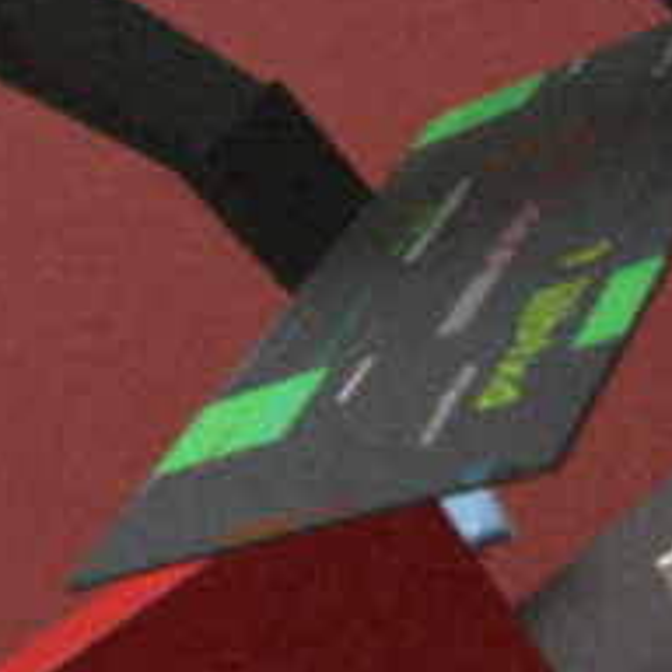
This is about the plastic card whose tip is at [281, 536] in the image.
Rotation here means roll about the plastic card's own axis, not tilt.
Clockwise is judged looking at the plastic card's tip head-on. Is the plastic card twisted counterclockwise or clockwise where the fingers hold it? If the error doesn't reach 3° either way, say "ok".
clockwise

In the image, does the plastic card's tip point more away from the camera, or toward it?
toward

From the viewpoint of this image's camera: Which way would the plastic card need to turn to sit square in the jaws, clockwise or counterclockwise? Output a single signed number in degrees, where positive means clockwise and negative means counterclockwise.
-8
